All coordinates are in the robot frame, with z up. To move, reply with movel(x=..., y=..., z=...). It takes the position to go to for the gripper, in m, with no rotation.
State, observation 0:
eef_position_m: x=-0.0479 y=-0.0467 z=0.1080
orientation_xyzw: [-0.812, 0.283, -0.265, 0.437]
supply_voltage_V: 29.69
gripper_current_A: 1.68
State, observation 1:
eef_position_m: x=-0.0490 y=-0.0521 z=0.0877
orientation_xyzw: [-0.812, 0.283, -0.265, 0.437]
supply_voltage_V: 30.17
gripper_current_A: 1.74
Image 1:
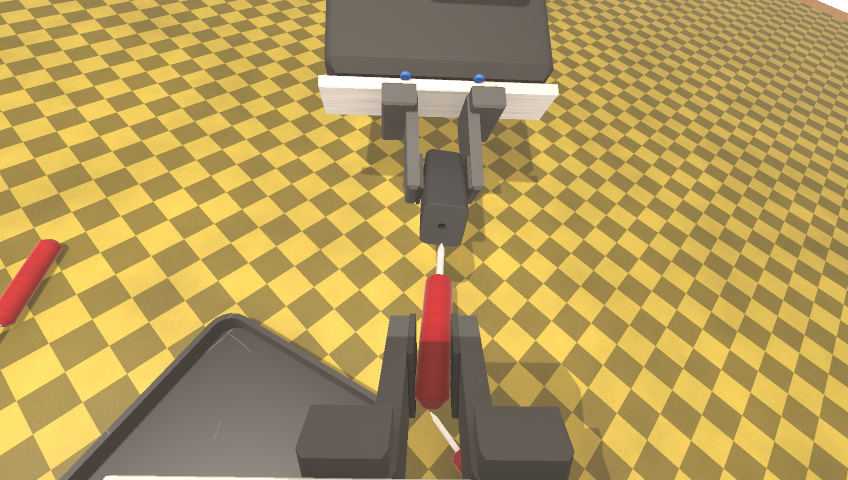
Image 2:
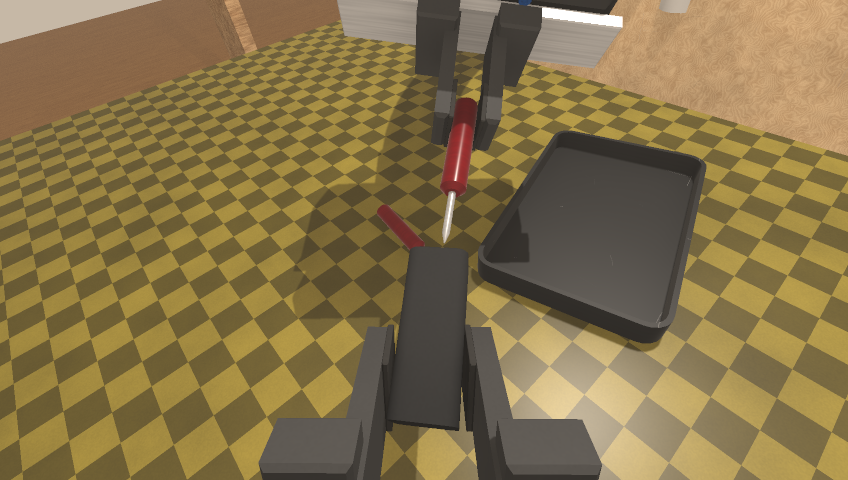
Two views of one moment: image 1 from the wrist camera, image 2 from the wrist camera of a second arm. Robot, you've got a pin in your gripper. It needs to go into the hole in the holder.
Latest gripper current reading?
1.74 A
